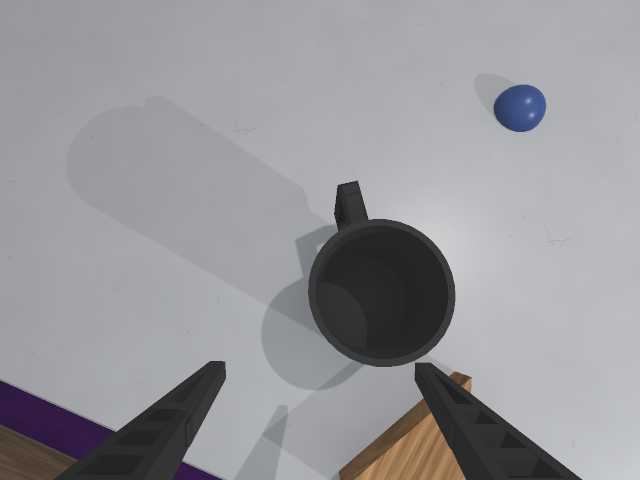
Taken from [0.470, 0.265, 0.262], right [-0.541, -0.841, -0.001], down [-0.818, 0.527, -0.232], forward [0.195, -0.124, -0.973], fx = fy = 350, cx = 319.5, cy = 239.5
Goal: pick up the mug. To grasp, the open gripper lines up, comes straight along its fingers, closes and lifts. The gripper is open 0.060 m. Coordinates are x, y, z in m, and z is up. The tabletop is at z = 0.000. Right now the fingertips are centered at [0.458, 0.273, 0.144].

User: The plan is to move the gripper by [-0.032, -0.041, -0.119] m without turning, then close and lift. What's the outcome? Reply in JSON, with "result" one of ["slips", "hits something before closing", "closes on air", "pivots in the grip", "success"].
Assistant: {"result": "hits something before closing"}

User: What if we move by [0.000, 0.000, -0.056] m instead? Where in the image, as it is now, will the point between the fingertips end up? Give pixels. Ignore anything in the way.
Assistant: [320, 355]

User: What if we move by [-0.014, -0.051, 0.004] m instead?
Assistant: [479, 319]

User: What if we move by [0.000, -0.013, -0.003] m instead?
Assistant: [352, 347]

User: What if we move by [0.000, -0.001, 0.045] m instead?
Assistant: [323, 398]

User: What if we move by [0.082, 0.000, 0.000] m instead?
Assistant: [198, 169]

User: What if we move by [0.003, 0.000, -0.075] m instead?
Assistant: [317, 347]

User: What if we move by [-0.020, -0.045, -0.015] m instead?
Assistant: [453, 343]

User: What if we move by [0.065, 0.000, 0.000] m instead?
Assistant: [220, 207]
